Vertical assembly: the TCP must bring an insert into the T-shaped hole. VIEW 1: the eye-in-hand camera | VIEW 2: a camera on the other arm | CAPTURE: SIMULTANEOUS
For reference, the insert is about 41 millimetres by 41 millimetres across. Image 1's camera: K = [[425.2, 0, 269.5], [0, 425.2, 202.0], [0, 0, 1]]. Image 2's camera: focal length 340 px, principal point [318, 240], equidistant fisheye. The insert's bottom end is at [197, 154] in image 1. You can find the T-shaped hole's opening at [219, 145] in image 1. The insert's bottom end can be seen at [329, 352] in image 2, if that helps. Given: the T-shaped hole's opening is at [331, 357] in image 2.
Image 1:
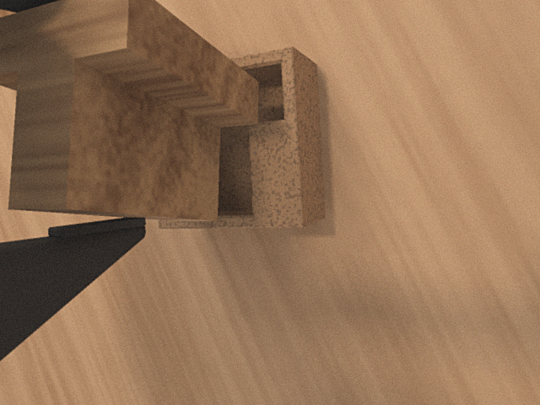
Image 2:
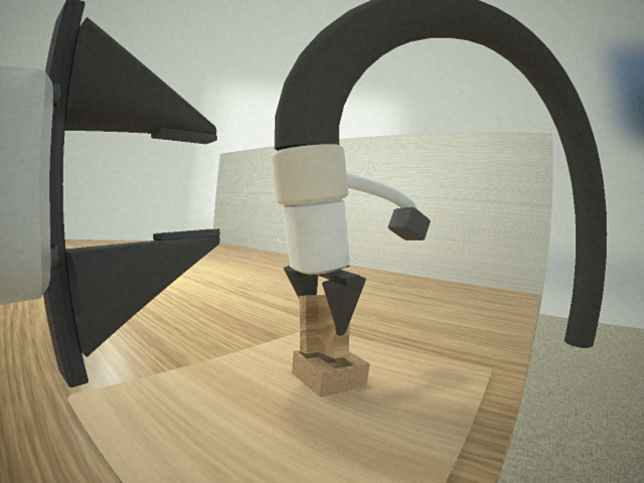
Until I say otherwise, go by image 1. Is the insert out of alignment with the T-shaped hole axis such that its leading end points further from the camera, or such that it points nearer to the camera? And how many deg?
2 deg nearer
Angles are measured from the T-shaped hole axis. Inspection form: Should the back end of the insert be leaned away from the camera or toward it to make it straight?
The back end should be leaned 2° toward the camera.
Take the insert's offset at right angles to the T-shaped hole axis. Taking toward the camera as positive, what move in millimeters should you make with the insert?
3.7 mm
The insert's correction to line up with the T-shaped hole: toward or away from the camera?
Toward
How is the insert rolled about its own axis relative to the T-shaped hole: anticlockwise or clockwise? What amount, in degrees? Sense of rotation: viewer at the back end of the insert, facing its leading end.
1 deg clockwise
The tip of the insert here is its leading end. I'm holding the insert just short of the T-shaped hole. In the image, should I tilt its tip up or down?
Up
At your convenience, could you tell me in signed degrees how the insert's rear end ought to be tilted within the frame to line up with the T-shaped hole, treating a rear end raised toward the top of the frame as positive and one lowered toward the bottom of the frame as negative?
-9°
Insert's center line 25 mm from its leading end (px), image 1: [142, 136]
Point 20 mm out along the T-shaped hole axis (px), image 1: [182, 142]
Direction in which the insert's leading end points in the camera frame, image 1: [0.41, 0.08, 0.91]
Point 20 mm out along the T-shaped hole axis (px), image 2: [333, 338]
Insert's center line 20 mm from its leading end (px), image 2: [329, 332]
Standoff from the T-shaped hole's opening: 6.6 mm
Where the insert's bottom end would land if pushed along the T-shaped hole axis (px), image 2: [329, 359]
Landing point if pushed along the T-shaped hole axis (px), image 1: [208, 155]
